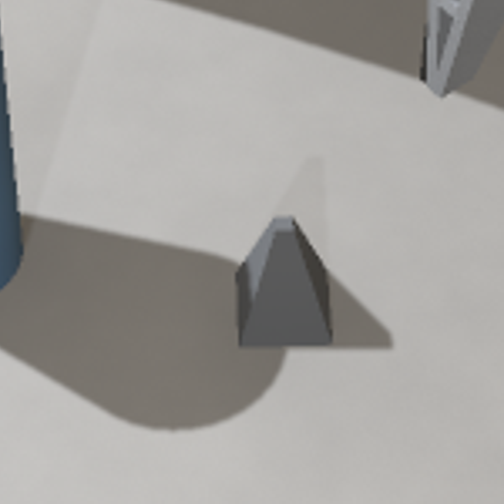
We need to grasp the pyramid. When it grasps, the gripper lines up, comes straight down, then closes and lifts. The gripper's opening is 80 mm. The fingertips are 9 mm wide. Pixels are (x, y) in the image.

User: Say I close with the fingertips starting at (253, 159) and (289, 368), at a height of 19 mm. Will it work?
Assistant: Yes.
